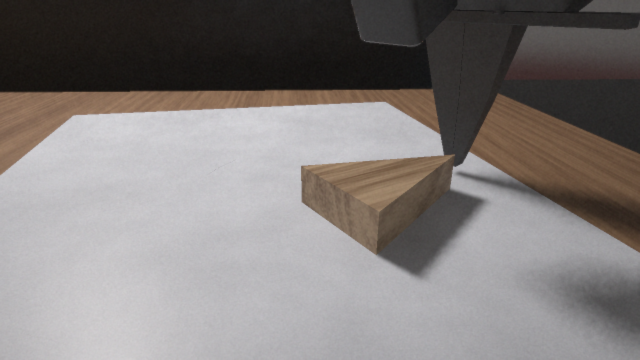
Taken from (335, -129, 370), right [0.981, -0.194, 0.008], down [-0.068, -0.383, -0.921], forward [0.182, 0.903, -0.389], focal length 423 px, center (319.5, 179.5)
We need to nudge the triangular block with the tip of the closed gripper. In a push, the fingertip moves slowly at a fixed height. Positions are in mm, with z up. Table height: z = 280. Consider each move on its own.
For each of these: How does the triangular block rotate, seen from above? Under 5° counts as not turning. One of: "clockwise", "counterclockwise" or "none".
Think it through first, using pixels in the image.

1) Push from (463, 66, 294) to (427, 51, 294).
Center of mass: (379, 193)
Path: (482, 155) to (431, 169)
The line of the push goes through the center of mass.
That leaves almost no lever to turn it.
Answer: none

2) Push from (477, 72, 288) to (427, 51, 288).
Center of mass: (379, 193)
Path: (497, 160) to (430, 180)
The line of the push goes through the center of mass.
That leaves almost no lever to turn it.
Answer: none
